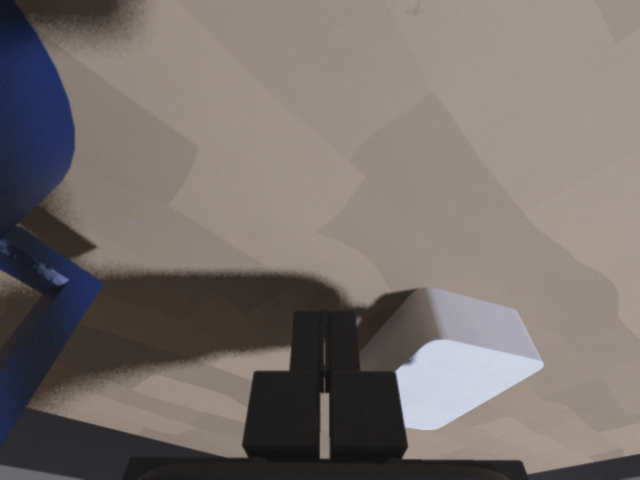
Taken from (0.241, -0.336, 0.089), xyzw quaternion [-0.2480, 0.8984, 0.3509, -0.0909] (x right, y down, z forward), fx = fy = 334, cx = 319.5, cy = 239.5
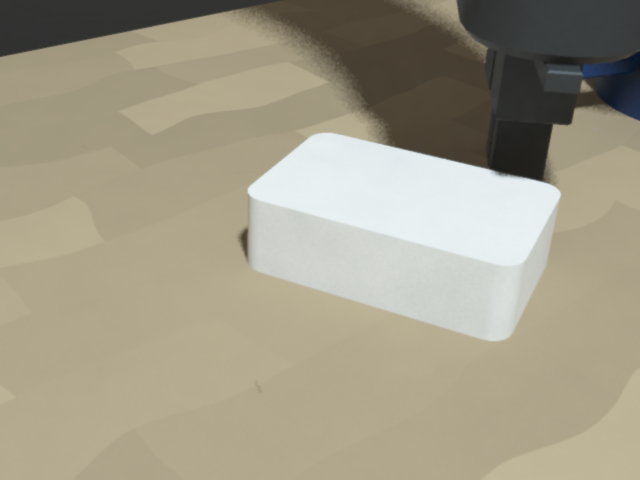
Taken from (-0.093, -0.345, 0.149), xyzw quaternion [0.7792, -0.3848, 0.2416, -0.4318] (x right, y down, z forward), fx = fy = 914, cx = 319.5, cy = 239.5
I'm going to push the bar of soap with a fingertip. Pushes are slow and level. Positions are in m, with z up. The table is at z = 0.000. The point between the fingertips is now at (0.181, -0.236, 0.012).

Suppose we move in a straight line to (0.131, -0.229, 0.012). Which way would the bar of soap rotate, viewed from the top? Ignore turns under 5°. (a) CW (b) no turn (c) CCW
b

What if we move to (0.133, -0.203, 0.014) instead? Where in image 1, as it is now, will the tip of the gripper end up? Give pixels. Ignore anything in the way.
(371, 386)
